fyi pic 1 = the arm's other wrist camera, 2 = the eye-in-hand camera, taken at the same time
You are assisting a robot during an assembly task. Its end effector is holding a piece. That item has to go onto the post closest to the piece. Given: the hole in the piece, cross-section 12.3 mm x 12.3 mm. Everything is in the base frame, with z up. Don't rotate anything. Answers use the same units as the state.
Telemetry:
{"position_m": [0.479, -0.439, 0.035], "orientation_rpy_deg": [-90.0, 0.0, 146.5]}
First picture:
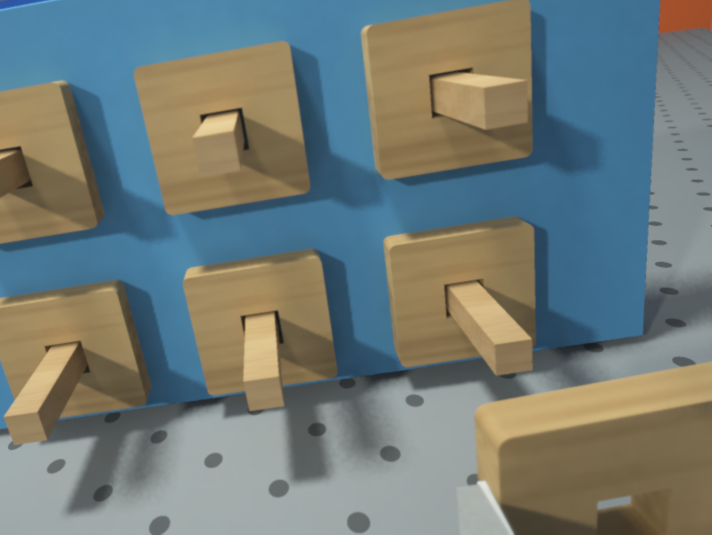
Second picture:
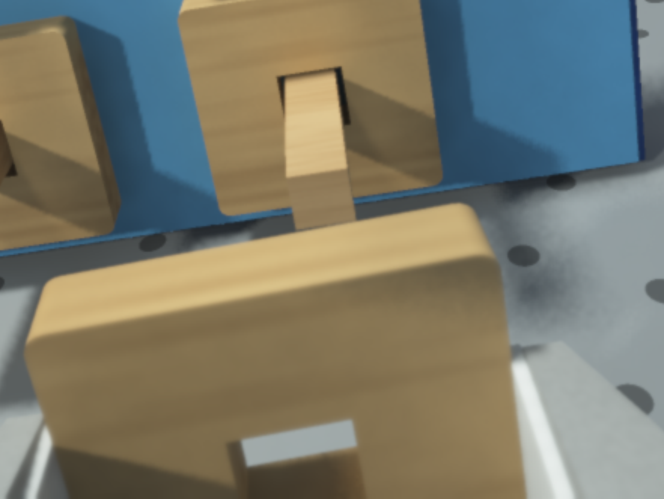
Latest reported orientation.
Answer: [-90.0, 0.0, 146.5]

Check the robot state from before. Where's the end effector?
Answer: [0.479, -0.439, 0.035]

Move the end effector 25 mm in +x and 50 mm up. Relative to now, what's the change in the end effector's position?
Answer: [0.025, 0.000, 0.050]
